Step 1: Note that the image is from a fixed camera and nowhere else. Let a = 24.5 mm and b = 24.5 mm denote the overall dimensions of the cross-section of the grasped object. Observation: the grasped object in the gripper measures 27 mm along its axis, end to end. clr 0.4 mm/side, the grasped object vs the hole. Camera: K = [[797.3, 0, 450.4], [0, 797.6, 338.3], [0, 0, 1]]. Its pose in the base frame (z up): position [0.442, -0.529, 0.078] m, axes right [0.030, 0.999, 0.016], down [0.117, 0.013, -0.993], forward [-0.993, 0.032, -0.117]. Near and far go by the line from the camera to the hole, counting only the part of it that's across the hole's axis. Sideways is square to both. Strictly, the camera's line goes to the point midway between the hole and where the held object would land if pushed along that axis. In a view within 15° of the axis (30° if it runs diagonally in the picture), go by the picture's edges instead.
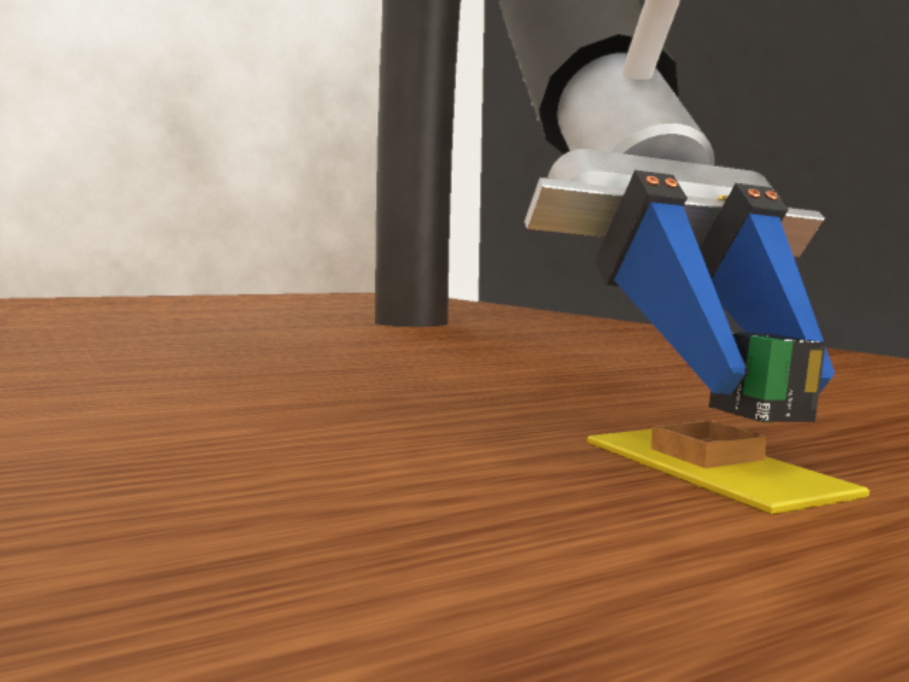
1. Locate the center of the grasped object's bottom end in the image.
(760, 414)

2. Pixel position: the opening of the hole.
(708, 431)

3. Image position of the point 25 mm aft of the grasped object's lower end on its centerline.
(769, 342)

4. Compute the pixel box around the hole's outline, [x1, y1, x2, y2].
[657, 421, 760, 442]

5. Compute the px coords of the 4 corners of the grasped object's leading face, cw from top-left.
(708, 407), (760, 407), (815, 422), (761, 422)

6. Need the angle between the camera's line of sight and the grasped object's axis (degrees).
82°

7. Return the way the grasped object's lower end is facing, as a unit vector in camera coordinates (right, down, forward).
[-0.09, 0.99, 0.10]

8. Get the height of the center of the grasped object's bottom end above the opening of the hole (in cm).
0.90 cm

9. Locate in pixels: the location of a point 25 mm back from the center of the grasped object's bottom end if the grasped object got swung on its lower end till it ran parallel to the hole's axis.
(765, 342)

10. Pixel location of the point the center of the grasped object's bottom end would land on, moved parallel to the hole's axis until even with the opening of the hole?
(759, 439)

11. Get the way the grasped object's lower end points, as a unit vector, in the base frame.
[0.02, -0.07, -1.00]

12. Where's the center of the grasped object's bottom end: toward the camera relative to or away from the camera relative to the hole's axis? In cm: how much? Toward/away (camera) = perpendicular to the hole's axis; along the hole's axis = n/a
Unclear from this view: somewhere between 0.90 cm toward and 0.10 cm away. I'd look again from closer, or from another side.

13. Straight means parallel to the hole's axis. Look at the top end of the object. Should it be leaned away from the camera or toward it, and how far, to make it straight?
Toward the camera, 2 degrees

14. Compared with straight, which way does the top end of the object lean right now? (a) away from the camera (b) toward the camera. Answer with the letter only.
a

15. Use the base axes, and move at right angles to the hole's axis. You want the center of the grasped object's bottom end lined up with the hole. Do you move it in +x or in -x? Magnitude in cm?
-x, 1.28 cm

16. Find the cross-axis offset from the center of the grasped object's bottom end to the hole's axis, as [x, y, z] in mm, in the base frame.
[-12.8, -13.4, 0.0]

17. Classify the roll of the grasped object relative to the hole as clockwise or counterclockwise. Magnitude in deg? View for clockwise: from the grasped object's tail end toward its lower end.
clockwise, 1°

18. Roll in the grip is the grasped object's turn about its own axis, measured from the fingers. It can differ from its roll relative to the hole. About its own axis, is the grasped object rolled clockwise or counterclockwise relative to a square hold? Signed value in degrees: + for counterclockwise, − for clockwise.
10
